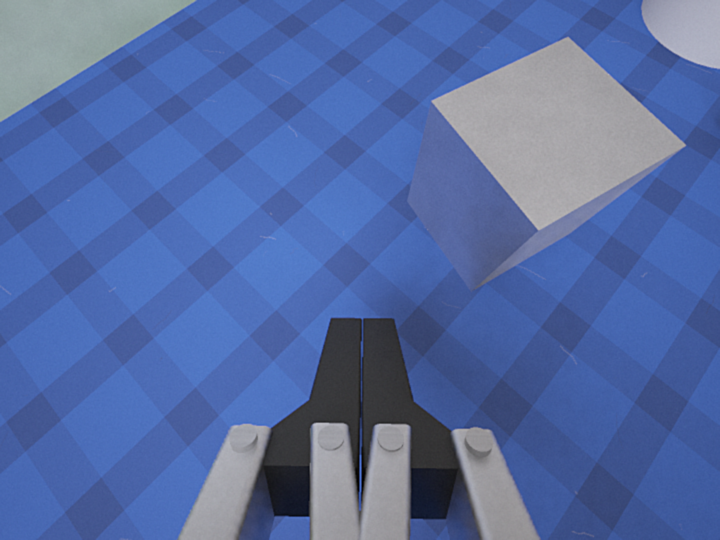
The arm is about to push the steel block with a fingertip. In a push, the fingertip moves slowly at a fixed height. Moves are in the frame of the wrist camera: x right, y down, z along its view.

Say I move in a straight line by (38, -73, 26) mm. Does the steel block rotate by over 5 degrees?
Yes
